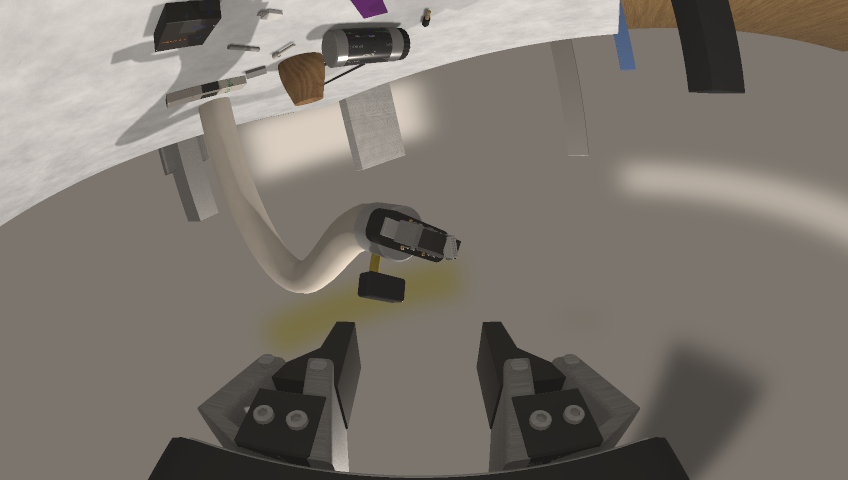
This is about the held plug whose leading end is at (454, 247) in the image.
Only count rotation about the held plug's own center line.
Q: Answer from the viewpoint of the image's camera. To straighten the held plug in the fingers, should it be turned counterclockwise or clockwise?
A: clockwise

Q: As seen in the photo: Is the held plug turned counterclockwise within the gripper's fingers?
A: yes

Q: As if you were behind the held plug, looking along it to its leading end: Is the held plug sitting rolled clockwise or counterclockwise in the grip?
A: clockwise

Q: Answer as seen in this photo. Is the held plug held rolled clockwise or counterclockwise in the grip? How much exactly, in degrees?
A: 29 deg counterclockwise
